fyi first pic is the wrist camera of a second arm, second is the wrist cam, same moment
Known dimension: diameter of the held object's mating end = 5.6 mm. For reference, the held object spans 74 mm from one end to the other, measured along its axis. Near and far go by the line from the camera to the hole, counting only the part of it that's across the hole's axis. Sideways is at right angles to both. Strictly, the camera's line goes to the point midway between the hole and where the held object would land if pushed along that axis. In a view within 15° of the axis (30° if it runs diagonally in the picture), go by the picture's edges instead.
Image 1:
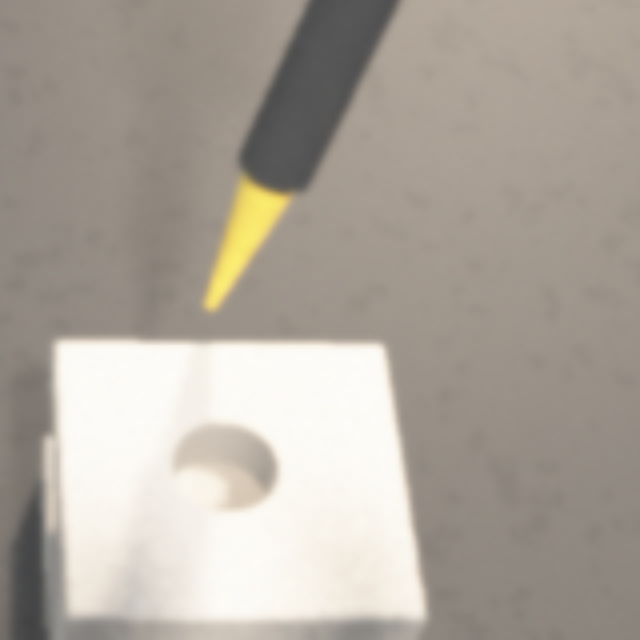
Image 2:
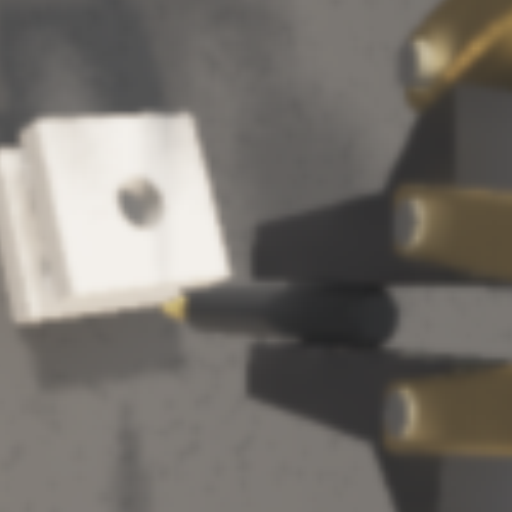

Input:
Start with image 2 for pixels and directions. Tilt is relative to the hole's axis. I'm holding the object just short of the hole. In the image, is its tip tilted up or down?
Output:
Up
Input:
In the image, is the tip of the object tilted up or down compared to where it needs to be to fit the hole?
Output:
up
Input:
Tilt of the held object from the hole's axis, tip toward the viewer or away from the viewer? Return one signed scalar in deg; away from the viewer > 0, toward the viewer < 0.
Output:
17
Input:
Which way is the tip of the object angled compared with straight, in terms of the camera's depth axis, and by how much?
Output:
Away from the camera, 17°
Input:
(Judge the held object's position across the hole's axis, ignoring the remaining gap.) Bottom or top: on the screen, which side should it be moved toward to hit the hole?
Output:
top
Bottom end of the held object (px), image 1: (210, 305)
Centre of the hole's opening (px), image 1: (226, 466)
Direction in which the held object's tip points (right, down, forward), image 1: [-0.32, 0.71, 0.62]
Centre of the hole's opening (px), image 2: (140, 202)
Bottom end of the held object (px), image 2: (165, 306)
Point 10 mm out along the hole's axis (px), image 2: (170, 186)
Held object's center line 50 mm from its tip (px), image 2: (288, 312)
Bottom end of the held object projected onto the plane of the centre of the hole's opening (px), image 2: (164, 307)
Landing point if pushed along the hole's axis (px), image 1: (209, 307)
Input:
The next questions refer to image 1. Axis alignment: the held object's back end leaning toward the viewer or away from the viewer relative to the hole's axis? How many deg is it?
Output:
Away, 15°
